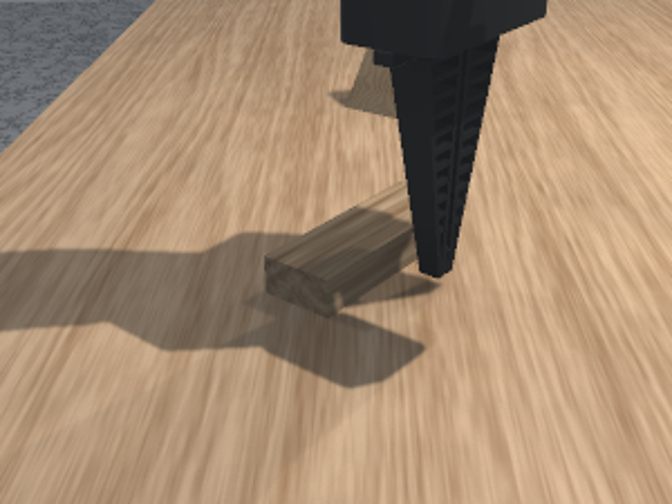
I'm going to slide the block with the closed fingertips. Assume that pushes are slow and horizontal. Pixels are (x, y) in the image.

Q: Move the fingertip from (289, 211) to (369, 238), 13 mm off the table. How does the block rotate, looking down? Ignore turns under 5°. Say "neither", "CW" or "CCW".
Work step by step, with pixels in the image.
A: In the image, it goes mostly right.
The center of mass is at (367, 243). Projected to the push's height, it's at (367, 237).
The push's line passes through the center of mass.
Pushing right, through the center of mass, slides it with almost no turn.
Answer: neither
